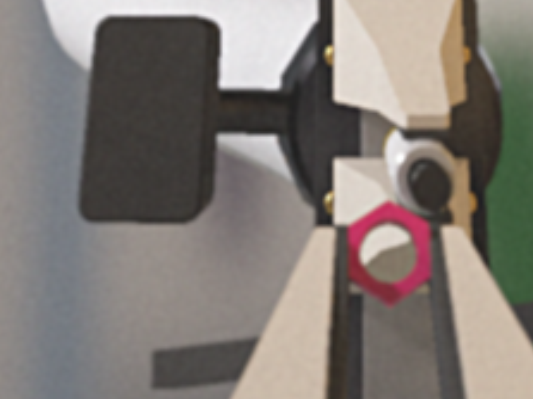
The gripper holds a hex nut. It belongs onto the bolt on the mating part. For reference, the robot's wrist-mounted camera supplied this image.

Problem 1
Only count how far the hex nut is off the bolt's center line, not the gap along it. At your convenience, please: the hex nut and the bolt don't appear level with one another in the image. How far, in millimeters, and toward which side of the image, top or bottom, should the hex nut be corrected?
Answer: Toward the top, 7 mm
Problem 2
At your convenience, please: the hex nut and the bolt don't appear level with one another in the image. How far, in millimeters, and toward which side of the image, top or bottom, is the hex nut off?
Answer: Toward the bottom, 7 mm
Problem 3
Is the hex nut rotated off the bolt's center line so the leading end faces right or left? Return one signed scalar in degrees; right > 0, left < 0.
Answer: 1
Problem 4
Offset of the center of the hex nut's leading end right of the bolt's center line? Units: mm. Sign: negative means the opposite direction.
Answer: -6
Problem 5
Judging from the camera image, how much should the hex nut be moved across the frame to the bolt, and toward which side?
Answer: 6 mm toward the right
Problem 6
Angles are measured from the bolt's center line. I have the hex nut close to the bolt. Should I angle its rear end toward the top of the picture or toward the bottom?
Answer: Bottom
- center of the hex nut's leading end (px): (388, 256)
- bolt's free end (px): (431, 188)
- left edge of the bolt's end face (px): (410, 188)
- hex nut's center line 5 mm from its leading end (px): (389, 249)
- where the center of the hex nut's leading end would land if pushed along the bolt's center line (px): (386, 245)
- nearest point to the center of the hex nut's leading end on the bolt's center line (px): (436, 196)
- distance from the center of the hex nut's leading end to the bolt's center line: 9 mm
